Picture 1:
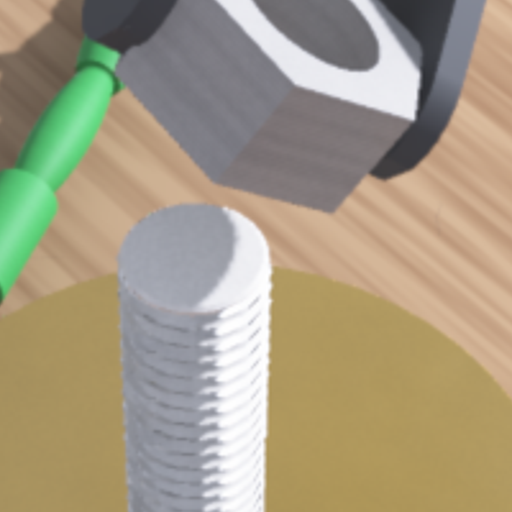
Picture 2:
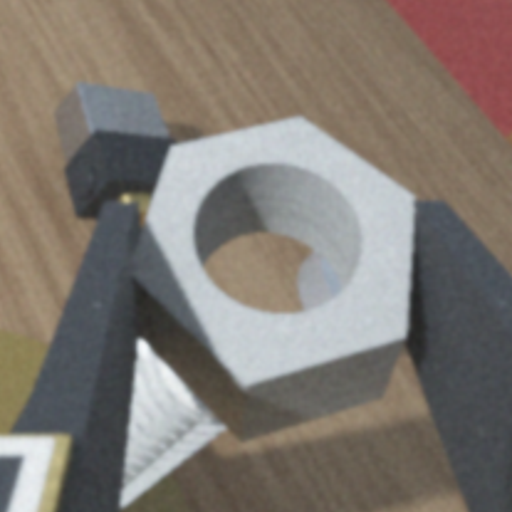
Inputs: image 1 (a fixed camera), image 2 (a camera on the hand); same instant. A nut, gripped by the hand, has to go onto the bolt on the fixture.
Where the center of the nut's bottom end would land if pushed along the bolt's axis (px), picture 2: (184,372)
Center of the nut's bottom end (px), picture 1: (232,107)

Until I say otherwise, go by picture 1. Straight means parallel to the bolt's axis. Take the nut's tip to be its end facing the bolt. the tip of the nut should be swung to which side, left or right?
right
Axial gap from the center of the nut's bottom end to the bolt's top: 21.3 mm
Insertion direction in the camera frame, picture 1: [-0.02, 0.70, 0.71]
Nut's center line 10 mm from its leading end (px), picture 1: (278,51)
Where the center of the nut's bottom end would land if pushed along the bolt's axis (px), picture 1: (231,226)
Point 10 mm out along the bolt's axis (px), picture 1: (193,199)
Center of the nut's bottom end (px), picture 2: (269,300)

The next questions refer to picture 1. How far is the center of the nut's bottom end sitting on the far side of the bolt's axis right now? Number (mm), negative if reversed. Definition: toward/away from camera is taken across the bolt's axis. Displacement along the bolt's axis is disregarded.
4.9
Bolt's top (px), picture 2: (211,352)
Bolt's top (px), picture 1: (193,253)
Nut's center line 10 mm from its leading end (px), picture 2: (273,262)

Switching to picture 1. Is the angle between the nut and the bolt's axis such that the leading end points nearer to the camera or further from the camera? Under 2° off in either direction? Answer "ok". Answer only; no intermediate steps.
Nearer

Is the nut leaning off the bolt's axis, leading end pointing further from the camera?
No
